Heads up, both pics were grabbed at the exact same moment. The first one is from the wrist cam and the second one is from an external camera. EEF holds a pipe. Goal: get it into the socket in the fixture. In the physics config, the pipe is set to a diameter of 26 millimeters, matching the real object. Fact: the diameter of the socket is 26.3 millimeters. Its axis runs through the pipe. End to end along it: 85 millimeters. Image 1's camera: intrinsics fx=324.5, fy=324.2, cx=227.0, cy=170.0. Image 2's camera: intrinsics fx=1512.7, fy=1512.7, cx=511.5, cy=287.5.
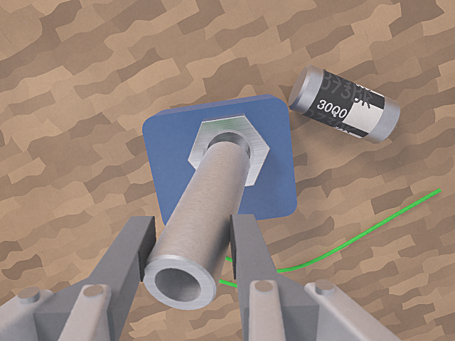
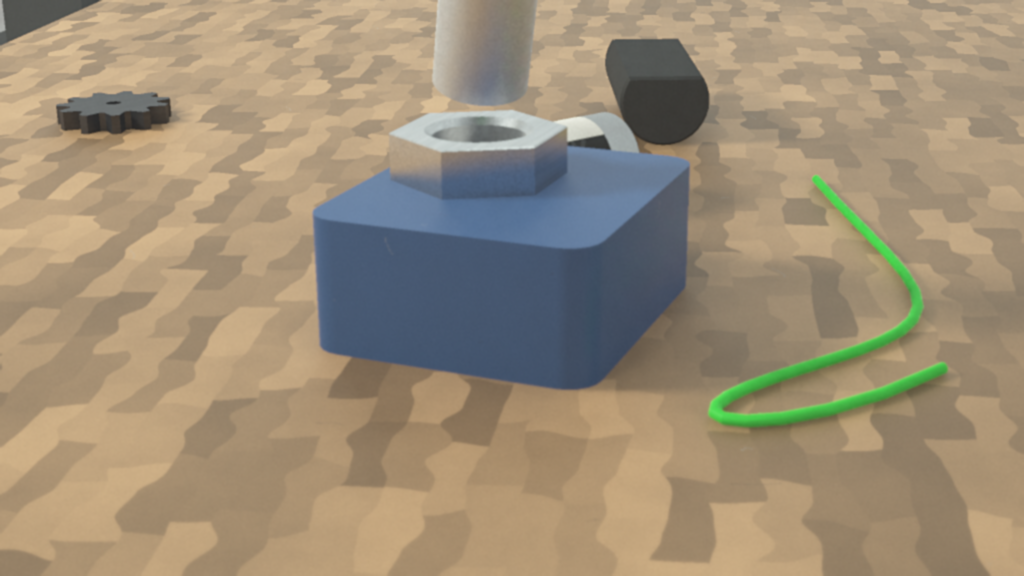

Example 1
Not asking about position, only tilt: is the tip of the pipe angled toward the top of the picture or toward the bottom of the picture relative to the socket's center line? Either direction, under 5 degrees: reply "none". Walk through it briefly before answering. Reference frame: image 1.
Tip at (226, 162)
50 mm back along its center line: (204, 218)
If it were straight, that would be at (226, 195)
The difference has a component of 25.5 px toward the bottom of the picture
At about 2.22 px/mm, that's 25.5 / 2.22 = 11.5 mm
Its back end leans asin(11.5 / 50) = 13° that way, so its tip points toward the top of the picture
Final answer: Up
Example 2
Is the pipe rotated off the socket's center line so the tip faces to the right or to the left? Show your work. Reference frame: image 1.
Tip at (226, 162)
50 mm back along its center line: (204, 218)
If it were straight, that would be at (226, 195)
The difference has a component of 22.4 px to the left
At about 2.4 px/mm, that's 22.4 / 2.4 = 9.3 mm
Its back end leans asin(9.3 / 50) = 11° that way, so its tip points to the right
Final answer: Right
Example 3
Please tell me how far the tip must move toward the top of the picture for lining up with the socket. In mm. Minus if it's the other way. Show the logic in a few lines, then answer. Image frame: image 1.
Tip at (226, 162), socket at (228, 154)
Gap along the axis ≈ 13.3 mm
Pushed straight in, it lands at (227, 156)
Its miss has a component of 2.1 px toward the bottom of the picture
Scale that way ≈ 1.63 px/mm
Offset = 2.1 / 1.63 = 1.3 mm
Final answer: 1.3
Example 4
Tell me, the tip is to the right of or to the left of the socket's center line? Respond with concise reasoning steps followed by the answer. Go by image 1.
Tip at (226, 162), socket at (228, 154)
Gap along the axis ≈ 13.3 mm
Pushed straight in, it lands at (227, 156)
Its miss has a component of 1.6 px to the left
Scale that way ≈ 1.68 px/mm
Offset = 1.6 / 1.68 = 1.0 mm
Final answer: Left
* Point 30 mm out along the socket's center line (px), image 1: (228, 169)
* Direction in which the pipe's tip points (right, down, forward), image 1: [0.19, -0.50, 0.85]
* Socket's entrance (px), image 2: (478, 129)
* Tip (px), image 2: (480, 82)
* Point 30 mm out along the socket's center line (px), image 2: (477, 20)
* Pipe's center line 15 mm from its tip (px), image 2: (484, 32)
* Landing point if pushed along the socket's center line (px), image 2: (480, 130)
